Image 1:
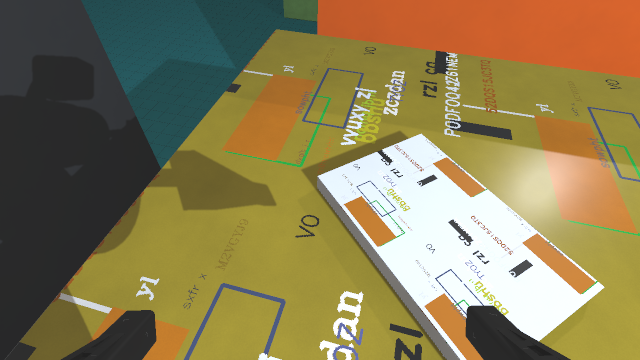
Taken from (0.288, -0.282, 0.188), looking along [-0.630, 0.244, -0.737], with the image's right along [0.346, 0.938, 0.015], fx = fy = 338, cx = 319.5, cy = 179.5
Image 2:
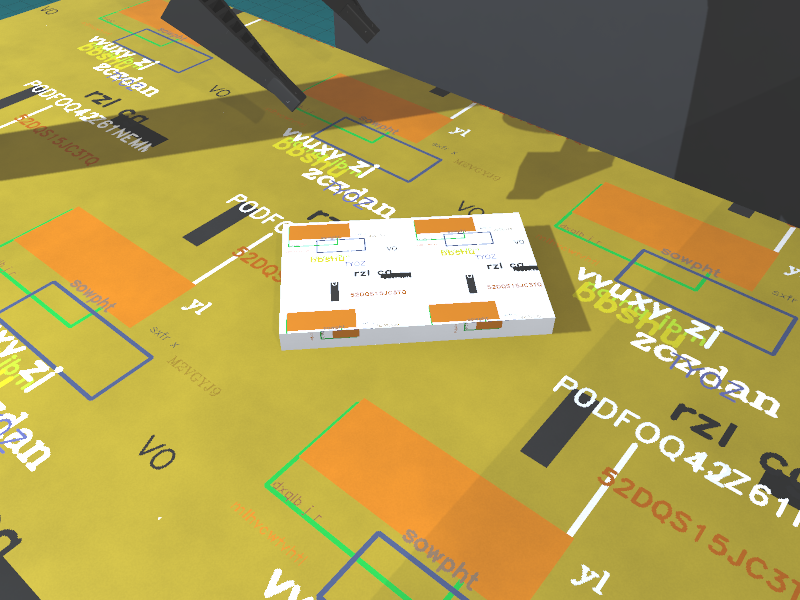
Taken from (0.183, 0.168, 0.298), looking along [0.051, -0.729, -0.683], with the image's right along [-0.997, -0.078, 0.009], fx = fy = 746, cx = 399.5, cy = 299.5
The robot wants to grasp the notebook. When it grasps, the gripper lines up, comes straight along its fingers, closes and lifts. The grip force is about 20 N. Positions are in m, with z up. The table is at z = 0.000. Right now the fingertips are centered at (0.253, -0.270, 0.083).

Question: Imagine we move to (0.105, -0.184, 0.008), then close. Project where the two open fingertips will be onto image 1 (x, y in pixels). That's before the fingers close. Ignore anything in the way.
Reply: (294, 142) and (410, 142)

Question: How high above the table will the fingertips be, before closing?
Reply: 0.008 m

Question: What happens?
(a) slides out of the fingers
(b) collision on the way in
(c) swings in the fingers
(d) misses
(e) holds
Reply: b
